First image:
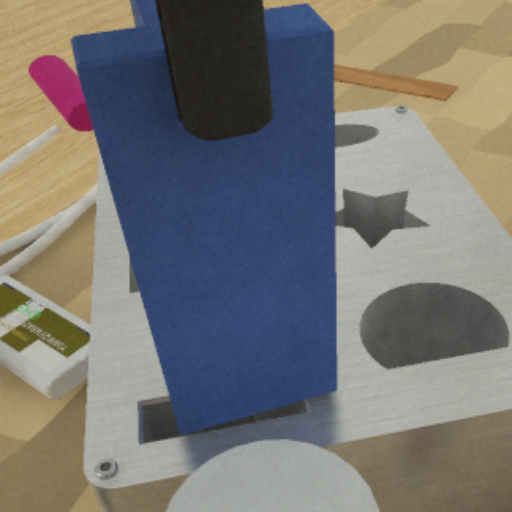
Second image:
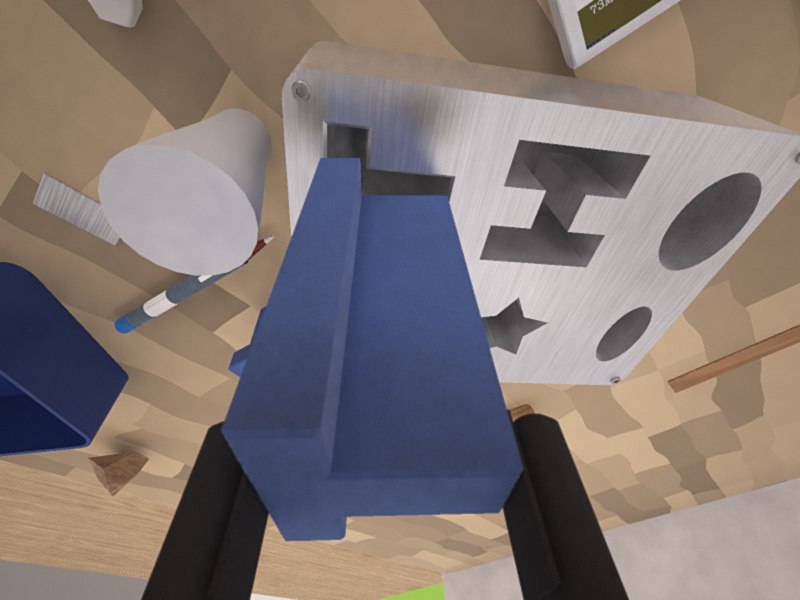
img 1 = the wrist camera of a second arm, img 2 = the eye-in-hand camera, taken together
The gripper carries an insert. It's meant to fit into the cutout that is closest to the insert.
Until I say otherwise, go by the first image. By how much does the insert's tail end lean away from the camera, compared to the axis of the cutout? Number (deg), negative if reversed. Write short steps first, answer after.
Tip at (241, 358)
50 mm back along its center line: (216, 201)
If it were straight, that would be at (216, 196)
The difference has a component of 4.7 px toward the camera
At about 2.42 px/mm, that's 4.7 / 2.42 = 1.9 mm
Its tail end leans asin(1.9 / 50) = 2° that way, so its tip points away from the camera
So: -2
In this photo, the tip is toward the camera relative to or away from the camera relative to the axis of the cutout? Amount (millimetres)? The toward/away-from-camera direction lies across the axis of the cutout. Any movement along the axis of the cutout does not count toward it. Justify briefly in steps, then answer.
The first image: tip at (241, 358), cutout at (217, 367)
The second image: tip at (386, 216), cutout at (387, 196)
Let g be the gap along the axis, d the offset away from the first image's camera, and s the offset to the right in the first image
s ≈ 6.6 mm
In the first image it looks 1.1 mm out along the axis: 0.71 g + 0.7 d - 0.02 s = 1.1
In the second image it looks -1.1 mm across the axis (right is positive): 0.98 d - 0.19 s = -1.1
Solving: g = 1.6 mm, d = 0.2 mm
So: Away, 0.2 mm
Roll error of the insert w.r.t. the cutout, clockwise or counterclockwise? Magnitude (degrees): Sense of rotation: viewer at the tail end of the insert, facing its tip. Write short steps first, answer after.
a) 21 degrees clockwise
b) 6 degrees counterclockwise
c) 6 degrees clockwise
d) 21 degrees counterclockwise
Across its tip, its midline runs from (169, 377) to (309, 340)
Matched to the cutout, that would run from (168, 371) to (311, 346)
So it's rolled about 6° counterclockwise
So: b
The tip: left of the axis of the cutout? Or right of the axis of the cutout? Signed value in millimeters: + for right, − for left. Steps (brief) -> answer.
Tip at (241, 358), cutout at (217, 367)
Gap along the axis ≈ 1.6 mm
Pushed straight in, it lands at (242, 362)
Its miss has a component of 24.9 px right
Scale that way ≈ 3.77 px/mm
Offset = 24.9 / 3.77 = 6.6 mm
So: +6.6
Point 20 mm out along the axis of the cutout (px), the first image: (206, 311)
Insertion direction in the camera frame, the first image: [0.02, 0.74, 0.67]
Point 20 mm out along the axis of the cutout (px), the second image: (390, 227)
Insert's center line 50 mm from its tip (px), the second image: (386, 317)
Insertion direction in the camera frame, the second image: [-0.07, -0.66, 0.75]
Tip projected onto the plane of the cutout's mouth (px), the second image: (386, 214)
